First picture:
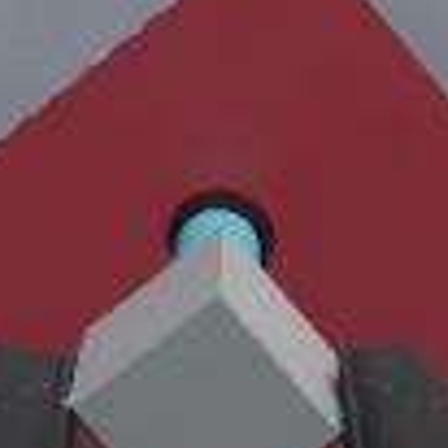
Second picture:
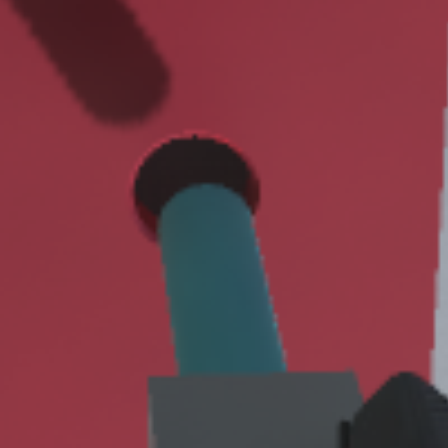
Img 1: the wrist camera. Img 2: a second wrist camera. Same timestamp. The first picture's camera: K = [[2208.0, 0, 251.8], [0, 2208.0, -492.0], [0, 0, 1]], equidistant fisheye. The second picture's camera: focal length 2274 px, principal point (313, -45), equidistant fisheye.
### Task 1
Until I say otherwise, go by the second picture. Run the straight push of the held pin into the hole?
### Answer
Yes. It's lined up and straight, so slide it straight in.

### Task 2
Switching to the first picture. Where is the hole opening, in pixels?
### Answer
(218, 245)

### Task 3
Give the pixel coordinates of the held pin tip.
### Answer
(217, 250)

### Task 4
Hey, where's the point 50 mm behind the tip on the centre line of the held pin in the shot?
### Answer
(209, 365)

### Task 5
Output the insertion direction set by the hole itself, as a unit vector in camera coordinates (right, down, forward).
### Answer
[0.00, 0.14, 0.99]

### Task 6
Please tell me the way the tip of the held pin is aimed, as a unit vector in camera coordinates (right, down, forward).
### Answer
[0.00, 0.14, 0.99]

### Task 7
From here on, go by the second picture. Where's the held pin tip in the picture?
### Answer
(205, 228)

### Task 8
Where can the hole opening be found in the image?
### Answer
(193, 193)

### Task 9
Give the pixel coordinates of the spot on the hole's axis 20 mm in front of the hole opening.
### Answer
(210, 288)

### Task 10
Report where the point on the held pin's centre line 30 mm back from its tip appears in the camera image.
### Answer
(234, 386)

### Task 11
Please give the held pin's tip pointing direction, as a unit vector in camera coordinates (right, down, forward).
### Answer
[-0.12, -0.30, 0.95]

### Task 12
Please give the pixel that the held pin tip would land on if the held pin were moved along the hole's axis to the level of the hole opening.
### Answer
(200, 198)

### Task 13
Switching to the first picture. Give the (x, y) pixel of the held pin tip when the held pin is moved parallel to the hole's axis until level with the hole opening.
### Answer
(218, 238)
